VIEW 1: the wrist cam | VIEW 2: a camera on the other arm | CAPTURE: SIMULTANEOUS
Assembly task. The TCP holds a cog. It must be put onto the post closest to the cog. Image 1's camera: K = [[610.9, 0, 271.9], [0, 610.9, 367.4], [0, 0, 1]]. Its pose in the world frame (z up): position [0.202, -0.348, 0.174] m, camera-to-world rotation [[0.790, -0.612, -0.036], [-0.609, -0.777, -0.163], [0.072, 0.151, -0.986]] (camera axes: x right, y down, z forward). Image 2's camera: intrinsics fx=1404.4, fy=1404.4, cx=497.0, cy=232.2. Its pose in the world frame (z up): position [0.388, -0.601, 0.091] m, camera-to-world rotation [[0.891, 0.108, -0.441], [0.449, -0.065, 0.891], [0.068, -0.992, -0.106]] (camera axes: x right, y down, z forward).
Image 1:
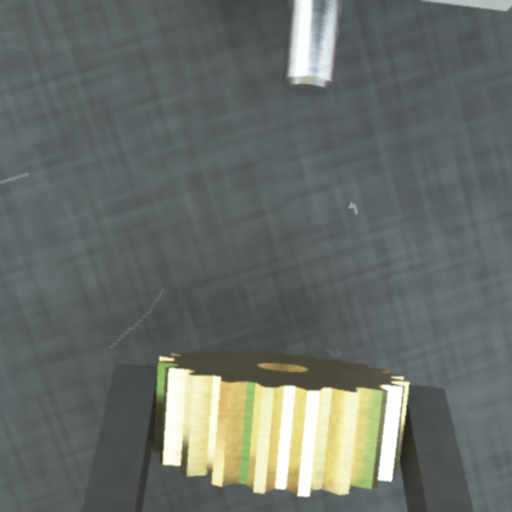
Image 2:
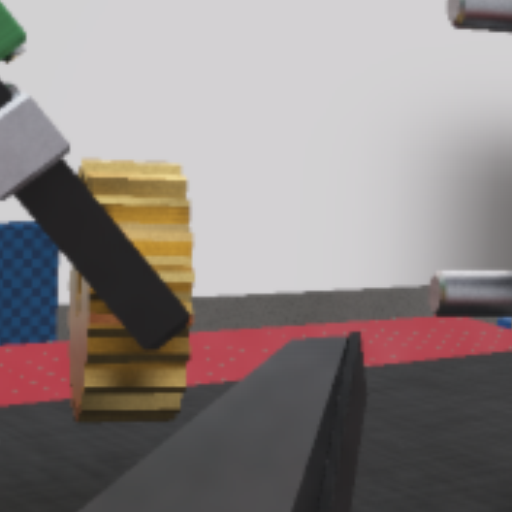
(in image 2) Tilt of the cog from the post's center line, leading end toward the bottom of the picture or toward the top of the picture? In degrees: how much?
0.0°
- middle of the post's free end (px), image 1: (307, 90)
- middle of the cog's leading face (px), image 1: (283, 367)
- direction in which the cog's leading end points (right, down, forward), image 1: [0.09, -0.99, -0.14]
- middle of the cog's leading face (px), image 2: (173, 291)
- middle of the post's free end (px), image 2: (434, 293)
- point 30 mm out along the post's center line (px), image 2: (302, 292)
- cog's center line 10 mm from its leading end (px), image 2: (124, 290)
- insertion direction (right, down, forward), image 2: [0.93, 0.03, 0.36]
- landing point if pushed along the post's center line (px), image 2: (434, 293)
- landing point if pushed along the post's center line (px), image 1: (307, 90)
